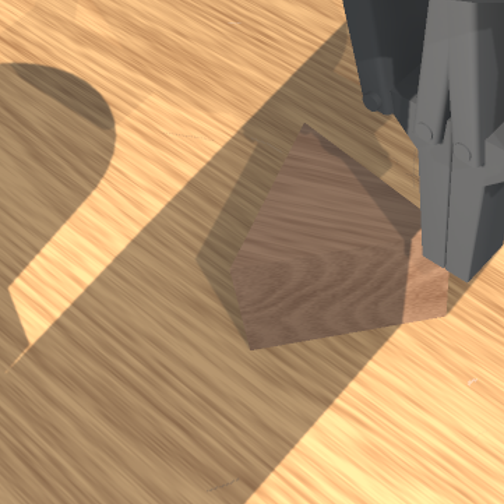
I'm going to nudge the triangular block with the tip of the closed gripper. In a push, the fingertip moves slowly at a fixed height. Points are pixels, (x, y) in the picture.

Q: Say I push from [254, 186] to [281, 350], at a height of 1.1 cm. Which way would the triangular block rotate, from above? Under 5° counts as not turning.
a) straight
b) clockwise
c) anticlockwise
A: c
